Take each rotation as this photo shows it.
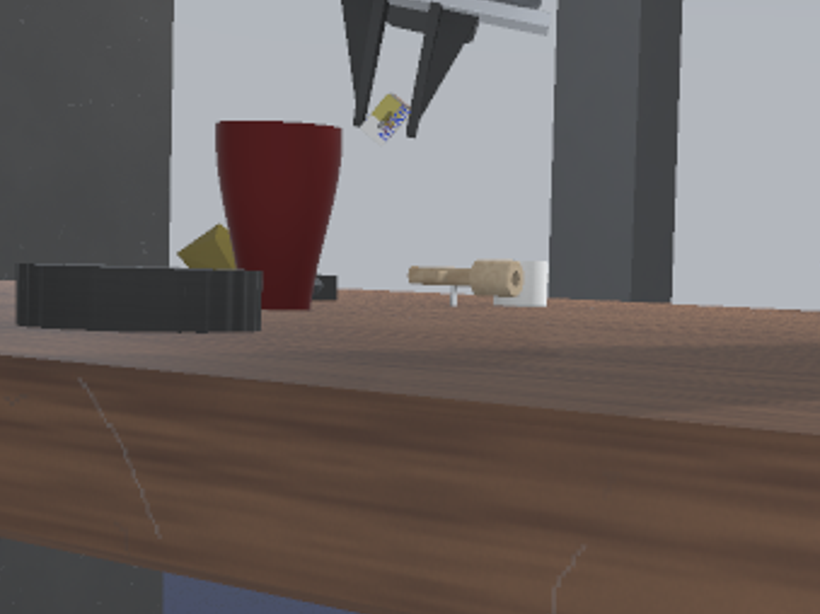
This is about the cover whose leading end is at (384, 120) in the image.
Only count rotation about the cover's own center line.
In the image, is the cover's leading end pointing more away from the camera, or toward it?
Toward
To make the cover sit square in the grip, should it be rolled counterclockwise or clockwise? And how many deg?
29° counterclockwise
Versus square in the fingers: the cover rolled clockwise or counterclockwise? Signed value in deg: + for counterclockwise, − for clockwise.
-29
